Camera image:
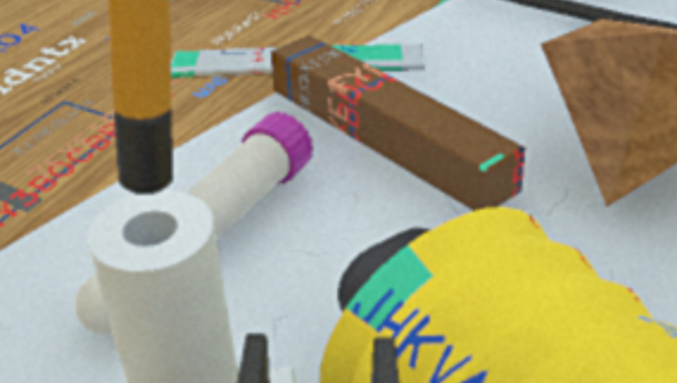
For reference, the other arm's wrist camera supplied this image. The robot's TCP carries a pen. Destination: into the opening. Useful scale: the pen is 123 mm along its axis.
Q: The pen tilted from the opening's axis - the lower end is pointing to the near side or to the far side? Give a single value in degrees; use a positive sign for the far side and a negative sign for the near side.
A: -2
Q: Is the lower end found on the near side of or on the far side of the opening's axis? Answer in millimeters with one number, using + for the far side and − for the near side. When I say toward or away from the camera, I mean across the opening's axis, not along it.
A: -3.3
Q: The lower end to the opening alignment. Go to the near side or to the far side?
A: Far side
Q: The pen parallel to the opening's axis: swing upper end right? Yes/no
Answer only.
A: No
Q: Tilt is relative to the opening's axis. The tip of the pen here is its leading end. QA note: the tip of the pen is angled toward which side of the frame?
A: Left
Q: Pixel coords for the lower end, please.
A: (146, 184)
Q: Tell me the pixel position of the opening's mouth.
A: (149, 228)
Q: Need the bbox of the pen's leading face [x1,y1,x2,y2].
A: [125, 173, 166, 195]
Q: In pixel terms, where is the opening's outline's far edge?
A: (146, 211)
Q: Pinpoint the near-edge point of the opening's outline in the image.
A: (153, 245)
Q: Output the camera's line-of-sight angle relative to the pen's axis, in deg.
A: 57°
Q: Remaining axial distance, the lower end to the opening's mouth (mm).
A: 10.0 mm
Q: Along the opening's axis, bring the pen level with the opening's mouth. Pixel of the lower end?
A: (157, 241)
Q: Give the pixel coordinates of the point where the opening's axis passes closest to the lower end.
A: (138, 172)
